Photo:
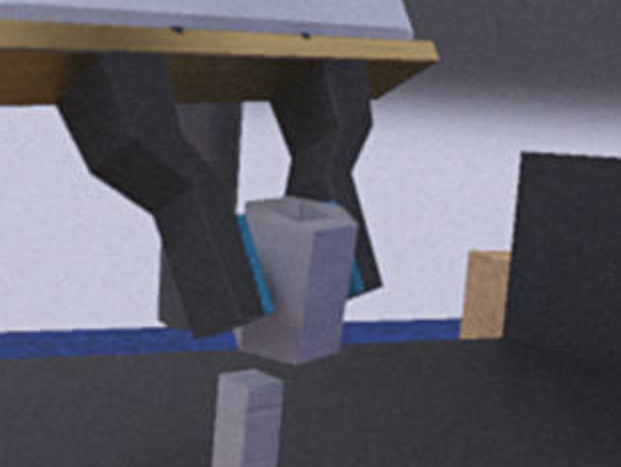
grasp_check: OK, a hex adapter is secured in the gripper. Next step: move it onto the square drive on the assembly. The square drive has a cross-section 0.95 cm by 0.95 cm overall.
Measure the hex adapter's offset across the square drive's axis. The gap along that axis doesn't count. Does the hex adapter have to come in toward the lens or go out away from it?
in

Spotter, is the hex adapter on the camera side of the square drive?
No

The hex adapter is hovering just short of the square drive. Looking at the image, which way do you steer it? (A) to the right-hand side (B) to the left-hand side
B

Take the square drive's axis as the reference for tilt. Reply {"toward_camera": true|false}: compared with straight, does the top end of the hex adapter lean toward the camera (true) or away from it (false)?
{"toward_camera": true}

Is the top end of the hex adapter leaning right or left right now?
Right

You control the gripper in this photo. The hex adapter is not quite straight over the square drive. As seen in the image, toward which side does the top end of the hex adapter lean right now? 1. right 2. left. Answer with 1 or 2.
1

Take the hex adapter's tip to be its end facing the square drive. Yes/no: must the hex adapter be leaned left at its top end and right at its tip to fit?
yes
